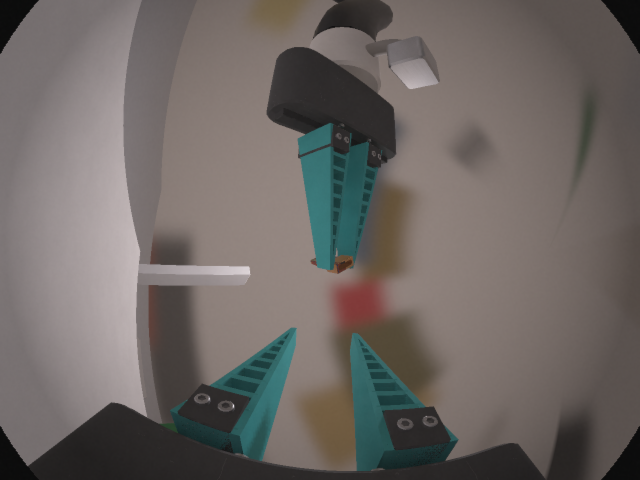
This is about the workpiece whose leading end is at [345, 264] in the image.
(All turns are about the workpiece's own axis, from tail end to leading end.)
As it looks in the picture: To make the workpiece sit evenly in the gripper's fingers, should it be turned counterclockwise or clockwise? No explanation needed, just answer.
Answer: clockwise
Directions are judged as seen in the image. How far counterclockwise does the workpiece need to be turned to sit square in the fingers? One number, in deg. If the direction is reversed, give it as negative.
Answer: -18
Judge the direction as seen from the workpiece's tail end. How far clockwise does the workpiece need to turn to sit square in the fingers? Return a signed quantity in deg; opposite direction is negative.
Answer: -18
